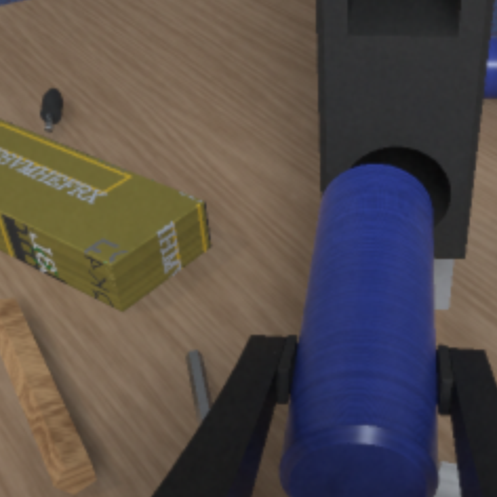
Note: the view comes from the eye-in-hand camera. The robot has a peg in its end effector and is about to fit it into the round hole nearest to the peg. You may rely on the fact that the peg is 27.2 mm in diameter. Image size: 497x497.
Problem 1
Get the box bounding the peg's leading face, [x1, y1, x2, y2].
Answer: [328, 167, 424, 248]

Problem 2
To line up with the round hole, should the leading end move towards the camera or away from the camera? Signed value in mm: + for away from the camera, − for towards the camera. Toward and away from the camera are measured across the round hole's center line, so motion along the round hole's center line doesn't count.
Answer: 0.8

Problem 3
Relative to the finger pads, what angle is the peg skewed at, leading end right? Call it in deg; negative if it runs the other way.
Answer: 0

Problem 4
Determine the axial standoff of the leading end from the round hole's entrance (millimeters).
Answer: 7.9 mm

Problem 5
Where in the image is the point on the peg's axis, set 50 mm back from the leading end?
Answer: (366, 348)

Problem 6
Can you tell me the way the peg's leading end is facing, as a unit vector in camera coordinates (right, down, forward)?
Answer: [0.07, -0.67, 0.74]

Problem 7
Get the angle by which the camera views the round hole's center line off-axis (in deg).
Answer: 32°

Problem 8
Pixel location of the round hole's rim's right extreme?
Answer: (450, 198)

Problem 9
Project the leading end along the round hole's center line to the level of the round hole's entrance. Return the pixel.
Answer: (377, 192)

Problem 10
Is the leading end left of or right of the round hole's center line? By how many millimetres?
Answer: left, 4.7 mm

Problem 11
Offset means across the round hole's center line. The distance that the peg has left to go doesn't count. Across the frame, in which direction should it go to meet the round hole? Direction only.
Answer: right

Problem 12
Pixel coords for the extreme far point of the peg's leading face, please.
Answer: (374, 248)

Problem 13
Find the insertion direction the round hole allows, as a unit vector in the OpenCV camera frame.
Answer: [0.07, -0.67, 0.74]

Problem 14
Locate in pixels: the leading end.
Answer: (376, 209)

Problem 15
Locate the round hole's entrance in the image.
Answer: (395, 195)

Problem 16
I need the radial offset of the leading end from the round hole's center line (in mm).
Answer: 4.8 mm
